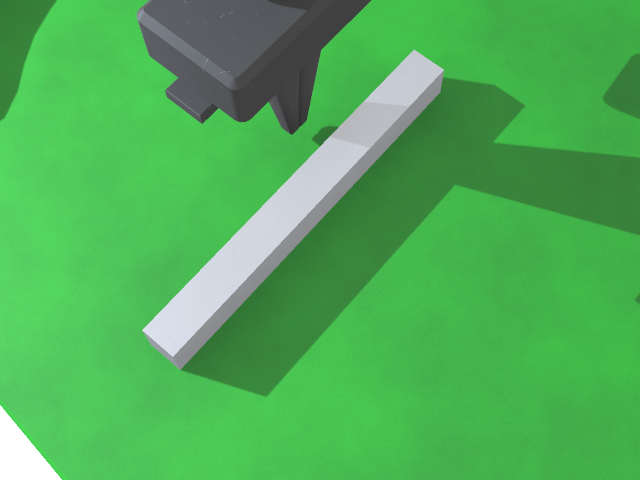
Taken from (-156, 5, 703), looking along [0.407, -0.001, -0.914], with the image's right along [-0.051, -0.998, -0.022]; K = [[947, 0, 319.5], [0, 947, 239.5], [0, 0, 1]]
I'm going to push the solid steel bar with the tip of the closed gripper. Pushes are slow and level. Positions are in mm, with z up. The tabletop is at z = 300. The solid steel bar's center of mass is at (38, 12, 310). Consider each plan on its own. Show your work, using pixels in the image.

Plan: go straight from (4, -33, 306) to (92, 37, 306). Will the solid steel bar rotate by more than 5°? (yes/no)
Center of mass: (302, 202)
Path: (405, 267) to (246, 109)
Looking along the push, its line passes 14 mm right of the center of mass.
Pushing on the right turns it counterclockwise.
Answer: yes

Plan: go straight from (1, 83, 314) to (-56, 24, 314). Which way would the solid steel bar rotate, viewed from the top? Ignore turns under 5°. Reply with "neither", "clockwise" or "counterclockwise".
Center of mass: (302, 202)
Path: (145, 282) to (283, 400)
Looking along the push, its line passes 76 mm right of the center of mass.
Pushing on the right turns it counterclockwise.
Answer: counterclockwise

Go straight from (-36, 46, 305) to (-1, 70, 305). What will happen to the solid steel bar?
Center of mass: (302, 202)
Path: (231, 363) to (178, 290)
Looking along the push, its line passes 70 mm left of the center of mass.
Pushing on the left turns it clockwise.
Answer: It slides, and turns clockwise by about 15° (seen from above).

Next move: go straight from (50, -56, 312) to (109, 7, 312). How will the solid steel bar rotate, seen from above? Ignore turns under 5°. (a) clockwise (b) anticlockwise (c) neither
Center of mass: (302, 202)
Path: (446, 170) to (306, 70)
Looking along the push, its line passes 55 mm right of the center of mass.
Pushing on the right turns it counterclockwise.
Answer: b

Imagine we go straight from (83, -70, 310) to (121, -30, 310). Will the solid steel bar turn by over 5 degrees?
Center of mass: (302, 202)
Path: (467, 108) to (378, 48)
Looking along the push, its line passes 89 mm right of the center of mass.
Pushing on the right turns it counterclockwise.
Answer: Yes.
